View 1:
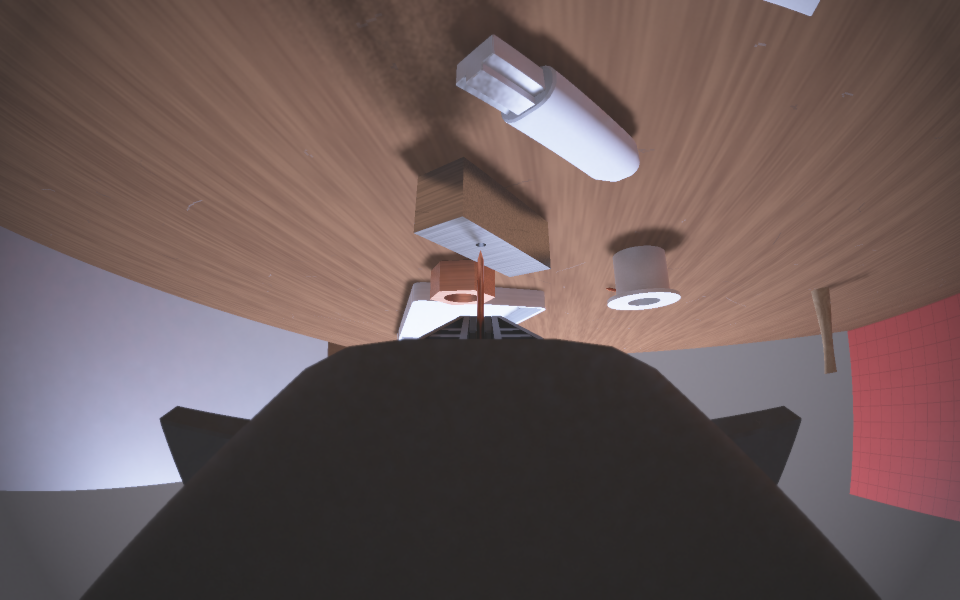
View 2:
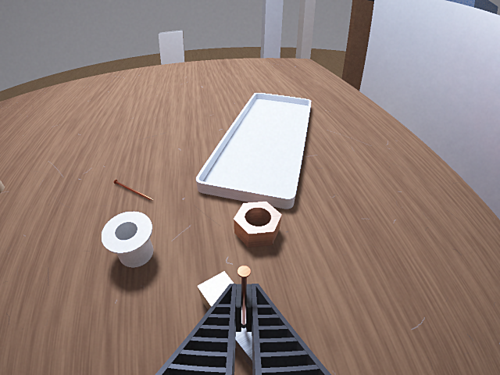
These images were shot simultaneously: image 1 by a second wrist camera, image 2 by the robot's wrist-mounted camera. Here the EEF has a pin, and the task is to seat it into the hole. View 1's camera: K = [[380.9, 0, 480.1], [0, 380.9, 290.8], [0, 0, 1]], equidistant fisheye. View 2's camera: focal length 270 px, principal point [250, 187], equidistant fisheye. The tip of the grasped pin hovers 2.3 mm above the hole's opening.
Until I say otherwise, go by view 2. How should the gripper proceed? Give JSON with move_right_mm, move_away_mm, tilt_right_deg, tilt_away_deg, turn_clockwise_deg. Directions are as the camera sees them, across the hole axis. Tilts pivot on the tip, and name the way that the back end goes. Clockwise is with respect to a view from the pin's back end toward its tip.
{"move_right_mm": -0.1, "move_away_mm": 0.4, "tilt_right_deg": 0, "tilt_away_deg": 0, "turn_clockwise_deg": 0}
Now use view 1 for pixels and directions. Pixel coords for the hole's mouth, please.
[480, 244]
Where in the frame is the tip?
[480, 250]
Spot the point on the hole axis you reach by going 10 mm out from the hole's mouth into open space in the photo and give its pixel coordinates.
[480, 273]
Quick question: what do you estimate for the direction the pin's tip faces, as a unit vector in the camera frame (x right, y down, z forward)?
[0.00, -0.96, 0.26]
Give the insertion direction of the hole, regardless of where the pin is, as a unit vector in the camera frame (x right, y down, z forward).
[0.00, -0.97, 0.26]
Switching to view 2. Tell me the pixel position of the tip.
[243, 324]
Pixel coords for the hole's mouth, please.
[243, 325]
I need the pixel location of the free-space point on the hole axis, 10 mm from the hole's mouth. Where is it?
[243, 319]
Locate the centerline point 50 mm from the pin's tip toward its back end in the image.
[244, 280]
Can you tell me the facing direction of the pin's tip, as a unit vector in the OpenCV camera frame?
[-0.02, 0.76, 0.65]
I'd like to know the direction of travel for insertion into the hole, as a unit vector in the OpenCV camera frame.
[-0.02, 0.76, 0.64]
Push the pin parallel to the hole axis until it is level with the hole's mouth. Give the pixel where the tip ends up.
[243, 326]
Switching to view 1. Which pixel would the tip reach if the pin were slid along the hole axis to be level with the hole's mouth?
[480, 244]
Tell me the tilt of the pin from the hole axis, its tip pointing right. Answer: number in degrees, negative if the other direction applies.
0
